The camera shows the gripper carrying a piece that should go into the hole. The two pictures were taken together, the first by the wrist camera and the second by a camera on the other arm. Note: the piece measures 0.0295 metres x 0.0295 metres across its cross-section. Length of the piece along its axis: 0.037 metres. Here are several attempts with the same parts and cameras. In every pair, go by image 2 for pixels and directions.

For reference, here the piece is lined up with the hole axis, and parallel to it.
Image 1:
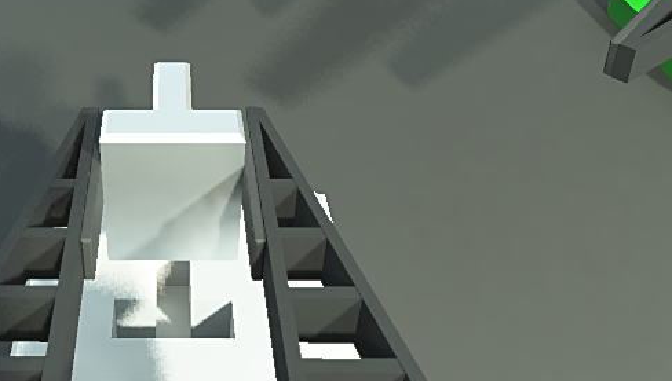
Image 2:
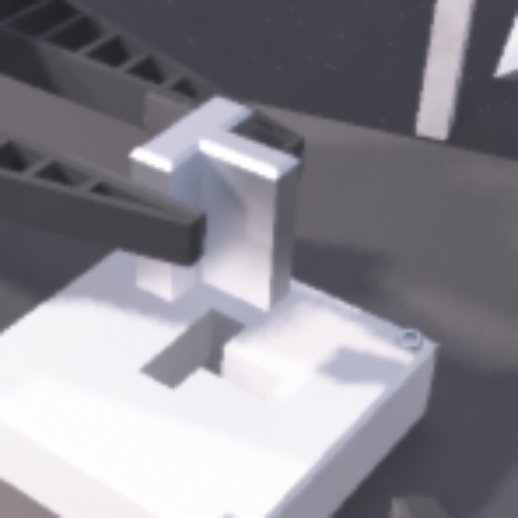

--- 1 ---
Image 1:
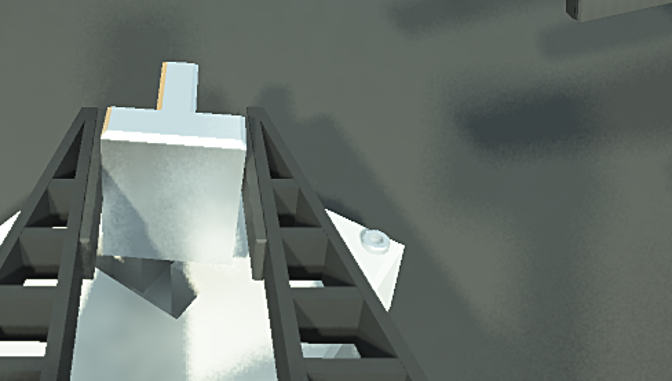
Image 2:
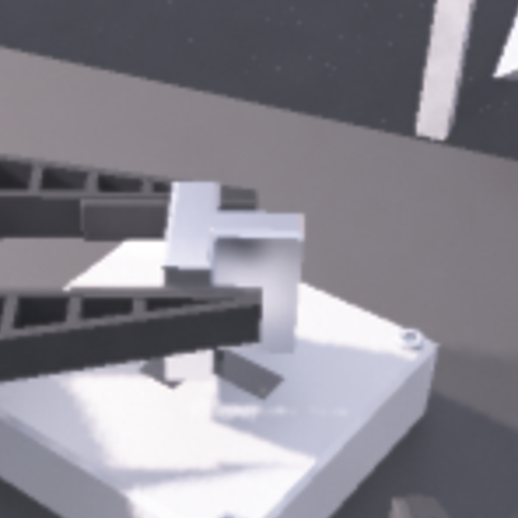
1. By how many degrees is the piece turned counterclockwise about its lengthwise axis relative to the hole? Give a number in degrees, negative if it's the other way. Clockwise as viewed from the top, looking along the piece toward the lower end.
33
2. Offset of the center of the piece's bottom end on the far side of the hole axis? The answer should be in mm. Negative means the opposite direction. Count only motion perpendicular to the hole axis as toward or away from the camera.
-1.6
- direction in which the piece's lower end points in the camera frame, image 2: [0.05, 0.68, 0.73]

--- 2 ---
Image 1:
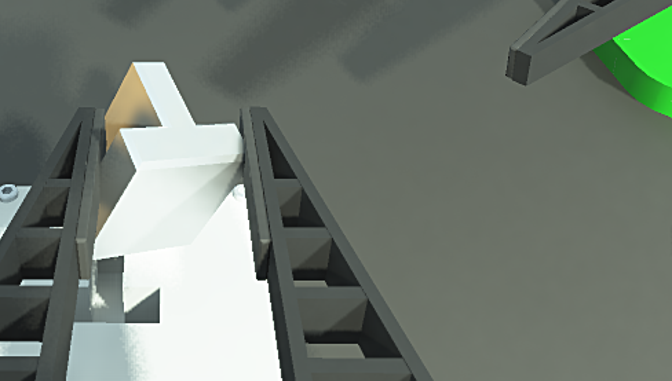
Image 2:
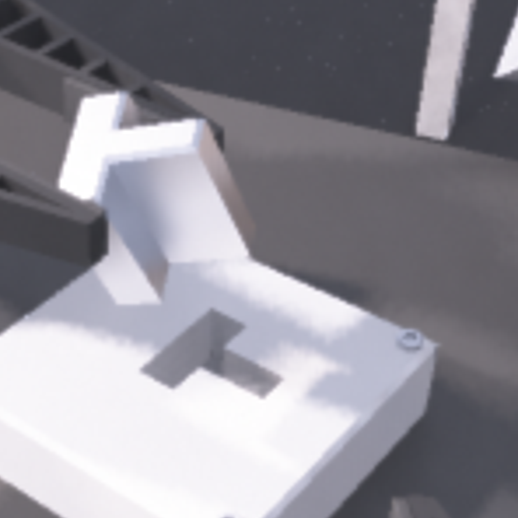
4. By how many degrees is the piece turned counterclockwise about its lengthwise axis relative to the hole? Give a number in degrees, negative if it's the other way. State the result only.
25
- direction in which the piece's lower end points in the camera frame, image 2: [0.38, 0.48, 0.79]

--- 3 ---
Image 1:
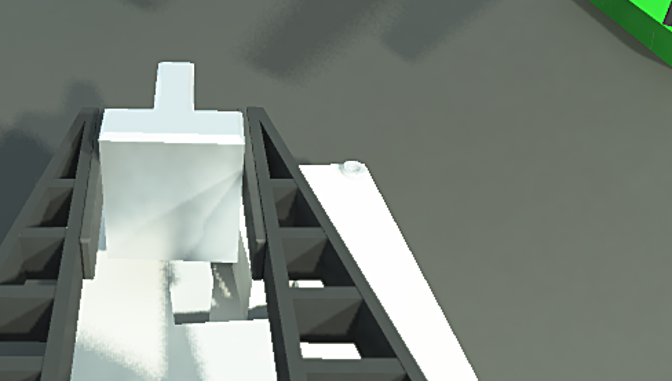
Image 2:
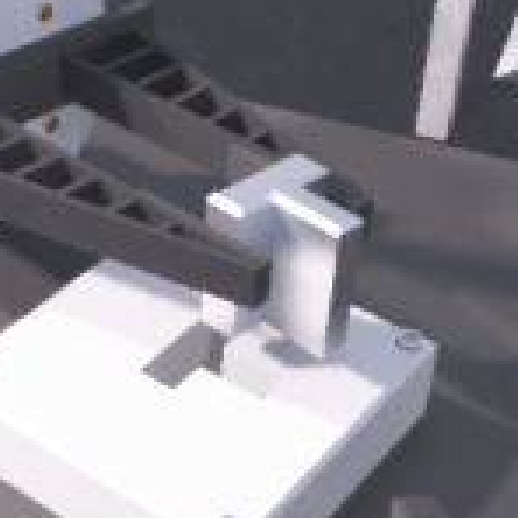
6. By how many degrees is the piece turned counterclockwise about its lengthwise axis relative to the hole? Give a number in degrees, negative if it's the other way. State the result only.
-9
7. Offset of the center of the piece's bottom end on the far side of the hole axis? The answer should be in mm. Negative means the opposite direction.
5.6
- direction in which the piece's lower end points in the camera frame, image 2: [0.01, 0.74, 0.67]
